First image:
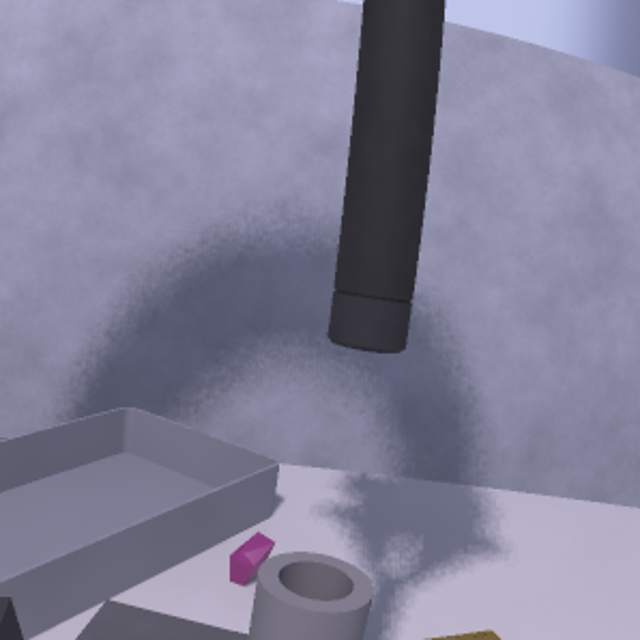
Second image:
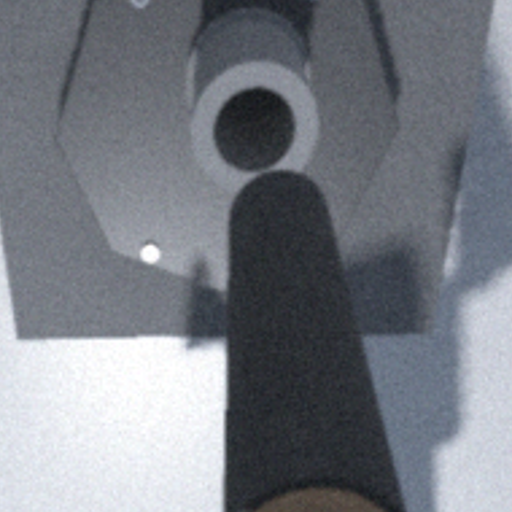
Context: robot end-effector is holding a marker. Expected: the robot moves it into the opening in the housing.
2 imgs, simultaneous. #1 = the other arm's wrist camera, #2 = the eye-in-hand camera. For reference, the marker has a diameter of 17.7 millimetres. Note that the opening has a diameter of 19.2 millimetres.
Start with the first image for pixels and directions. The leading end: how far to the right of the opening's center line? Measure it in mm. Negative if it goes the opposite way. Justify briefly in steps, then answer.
Leading end at [366, 346], opening at [316, 580]
Gap along the axis ≈ 59.3 mm
Pushed straight in, it lands at [324, 576]
Its miss has a component of 6.9 px to the right
Scale that way ≈ 3.96 px/mm
Offset = 6.9 / 3.96 = 1.7 mm
Answer: +1.7
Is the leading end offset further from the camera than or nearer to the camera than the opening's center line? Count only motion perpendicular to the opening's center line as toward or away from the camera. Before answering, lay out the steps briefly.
The first image: leading end at [366, 346], opening at [316, 580]
The second image: leading end at [278, 218], opening at [254, 130]
Let g be the gap along the axis, d the offset away from the first image's camera, and s the offset to the right in the first image
s ≈ 1.8 mm
In the first image it looks 53.1 mm out along the axis: 0.87 g + 0.49 d = 53.1
In the second image it looks 15.1 mm out along the axis: 0.29 g - 0.95 d + 0.11 s = 15.1
Solving: g = 59.6 mm, d = 2.5 mm
Answer: further
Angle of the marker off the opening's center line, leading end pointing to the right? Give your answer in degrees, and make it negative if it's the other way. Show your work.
Leading end at [366, 346]
50 mm back along its center line: [393, 125]
If it were straight, that would be at [398, 124]
The difference has a component of 5.8 px to the left
At about 4.68 px/mm, that's 5.8 / 4.68 = 1.2 mm
Its back end leans asin(1.2 / 50) = 1° that way, so its leading end points to the right
Answer: +1
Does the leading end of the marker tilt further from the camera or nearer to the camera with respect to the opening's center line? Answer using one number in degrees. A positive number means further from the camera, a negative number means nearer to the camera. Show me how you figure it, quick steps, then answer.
If it were straight, the marker would be seen about 79° from end-on
It's seen about 82° from end-on
Its back end leans 82 - 79 = 3° further from the camera, so its leading end points nearer to the camera
Answer: -3
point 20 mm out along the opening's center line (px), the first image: [330, 508]
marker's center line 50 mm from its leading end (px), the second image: [292, 344]
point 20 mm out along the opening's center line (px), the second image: [258, 159]
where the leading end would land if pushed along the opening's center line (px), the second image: [261, 118]
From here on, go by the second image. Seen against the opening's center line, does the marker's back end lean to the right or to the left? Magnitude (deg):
left, 1°
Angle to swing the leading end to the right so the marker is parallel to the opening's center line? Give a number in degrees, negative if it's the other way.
-1
